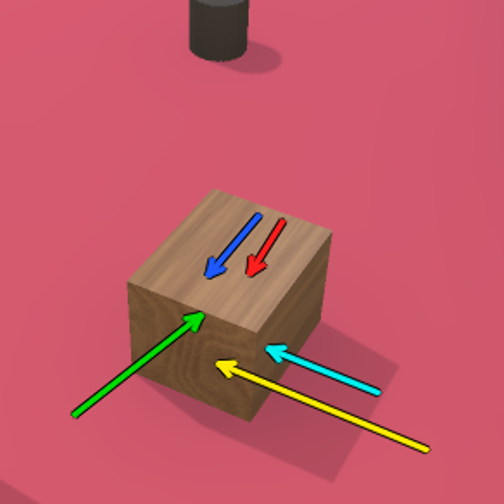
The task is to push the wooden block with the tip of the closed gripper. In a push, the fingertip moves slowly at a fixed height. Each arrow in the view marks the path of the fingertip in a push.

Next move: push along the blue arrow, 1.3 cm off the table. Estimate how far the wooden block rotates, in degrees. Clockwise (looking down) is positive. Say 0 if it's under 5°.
-18
